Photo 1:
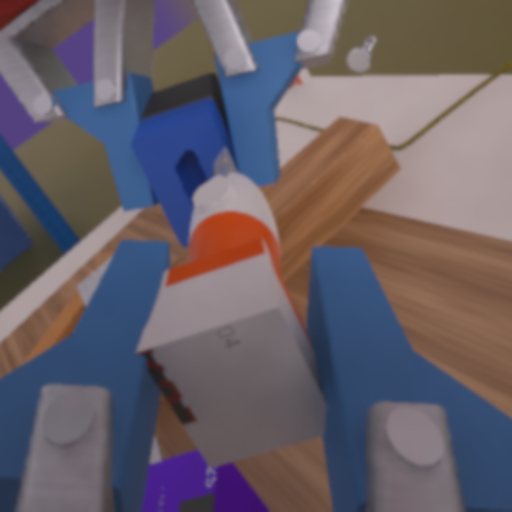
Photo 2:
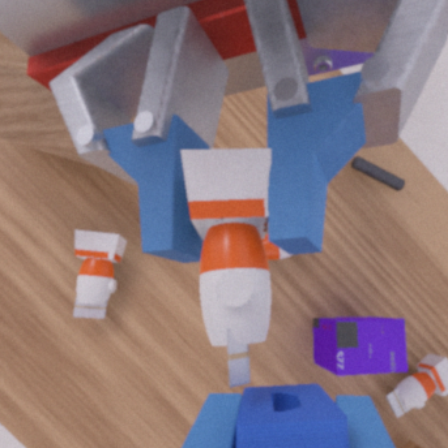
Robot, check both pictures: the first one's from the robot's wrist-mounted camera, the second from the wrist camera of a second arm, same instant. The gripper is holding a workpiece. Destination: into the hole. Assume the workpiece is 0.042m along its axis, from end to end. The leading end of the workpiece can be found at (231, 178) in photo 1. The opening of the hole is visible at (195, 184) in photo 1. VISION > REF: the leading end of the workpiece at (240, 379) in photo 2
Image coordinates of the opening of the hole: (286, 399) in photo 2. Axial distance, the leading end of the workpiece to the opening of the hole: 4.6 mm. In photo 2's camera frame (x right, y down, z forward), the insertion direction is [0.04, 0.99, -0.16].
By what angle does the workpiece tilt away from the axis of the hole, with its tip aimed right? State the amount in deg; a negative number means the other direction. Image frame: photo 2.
+2
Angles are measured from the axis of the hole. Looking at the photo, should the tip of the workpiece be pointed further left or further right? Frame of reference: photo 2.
It should be pointed further left.
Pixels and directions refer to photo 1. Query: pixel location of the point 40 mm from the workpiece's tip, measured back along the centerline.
(240, 378)
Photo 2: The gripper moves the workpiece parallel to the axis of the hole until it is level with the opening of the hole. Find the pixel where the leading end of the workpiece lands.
(241, 404)
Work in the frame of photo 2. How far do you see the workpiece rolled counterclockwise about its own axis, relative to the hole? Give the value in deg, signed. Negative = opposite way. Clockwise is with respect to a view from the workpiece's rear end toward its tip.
+2
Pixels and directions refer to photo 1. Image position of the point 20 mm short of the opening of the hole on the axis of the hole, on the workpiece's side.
(186, 256)
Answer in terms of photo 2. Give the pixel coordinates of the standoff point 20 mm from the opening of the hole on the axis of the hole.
(282, 297)
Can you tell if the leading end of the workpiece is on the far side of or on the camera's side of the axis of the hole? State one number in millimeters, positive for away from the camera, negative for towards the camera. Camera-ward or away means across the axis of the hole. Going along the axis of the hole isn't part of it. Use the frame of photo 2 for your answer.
-2.0
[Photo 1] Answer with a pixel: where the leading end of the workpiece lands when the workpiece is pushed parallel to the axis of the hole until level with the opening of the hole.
(231, 165)
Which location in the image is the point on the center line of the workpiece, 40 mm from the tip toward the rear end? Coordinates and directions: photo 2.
(230, 180)
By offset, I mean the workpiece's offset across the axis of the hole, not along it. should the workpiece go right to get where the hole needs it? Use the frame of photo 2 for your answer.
yes
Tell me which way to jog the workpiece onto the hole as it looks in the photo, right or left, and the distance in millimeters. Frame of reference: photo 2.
Right, 8.6 millimeters
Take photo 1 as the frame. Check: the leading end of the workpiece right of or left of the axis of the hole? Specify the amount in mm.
right, 7.0 mm
